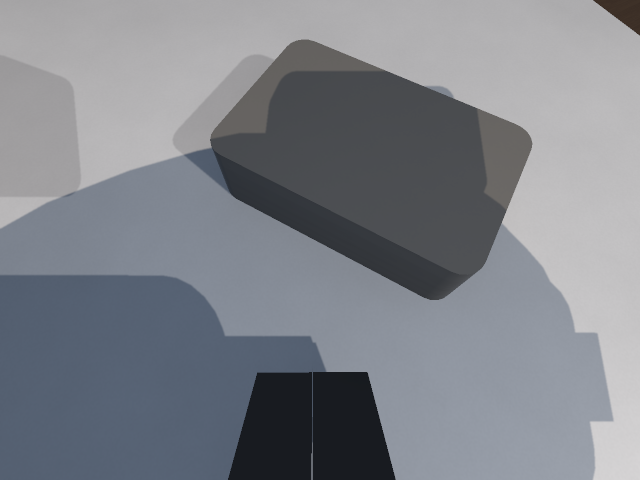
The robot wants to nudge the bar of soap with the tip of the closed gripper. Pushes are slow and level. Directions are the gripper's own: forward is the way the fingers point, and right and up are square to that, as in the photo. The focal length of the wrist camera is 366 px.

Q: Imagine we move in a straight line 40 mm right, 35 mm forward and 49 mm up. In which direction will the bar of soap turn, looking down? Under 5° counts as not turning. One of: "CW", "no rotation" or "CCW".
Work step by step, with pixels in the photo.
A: The push goes from (312, 394) to (435, 197).
In the photo, it goes mostly up.
The center of mass is at (366, 163).
The push's line passes right of the center of mass.
Pushing up, right of the center of mass, turns it counterclockwise.
Answer: CCW
